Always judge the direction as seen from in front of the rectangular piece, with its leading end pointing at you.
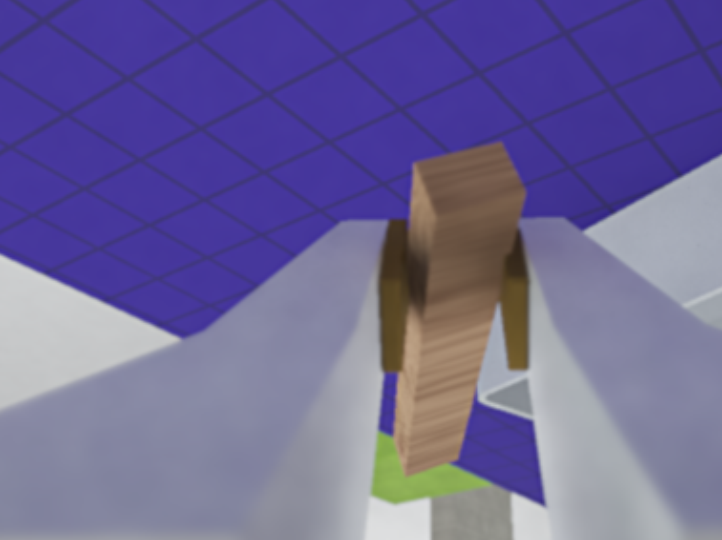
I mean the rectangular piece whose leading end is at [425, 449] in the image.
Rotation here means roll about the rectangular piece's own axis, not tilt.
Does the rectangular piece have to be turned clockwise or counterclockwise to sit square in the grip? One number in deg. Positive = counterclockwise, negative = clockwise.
19
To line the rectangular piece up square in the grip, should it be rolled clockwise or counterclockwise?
counterclockwise
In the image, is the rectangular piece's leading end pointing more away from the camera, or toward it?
away
